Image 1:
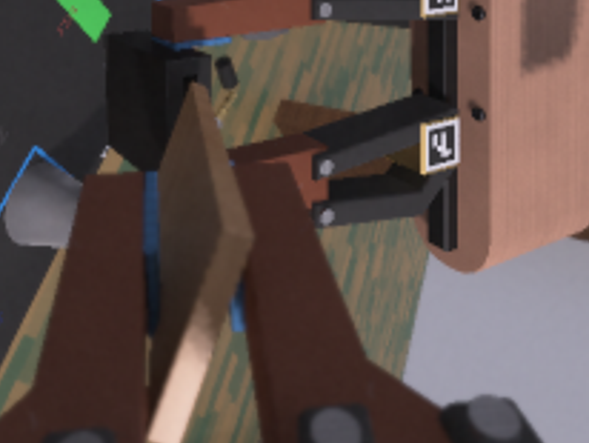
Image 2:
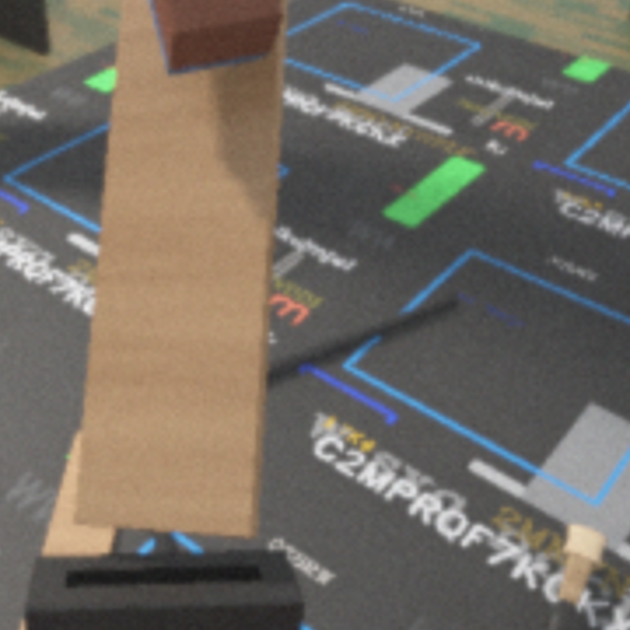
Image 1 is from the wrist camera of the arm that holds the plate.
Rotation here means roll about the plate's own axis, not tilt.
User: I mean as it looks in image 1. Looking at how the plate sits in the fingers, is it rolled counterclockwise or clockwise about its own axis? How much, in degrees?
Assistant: Clockwise, 23 degrees
